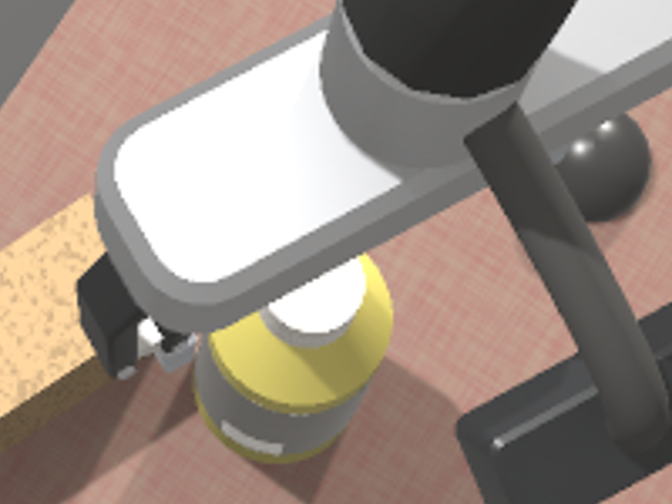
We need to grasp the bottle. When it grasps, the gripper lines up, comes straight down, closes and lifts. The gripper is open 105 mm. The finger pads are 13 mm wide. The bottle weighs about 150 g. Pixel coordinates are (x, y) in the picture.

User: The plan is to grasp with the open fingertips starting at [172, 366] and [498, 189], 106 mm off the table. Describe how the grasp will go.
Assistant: It's held firmly, and lifts cleanly.
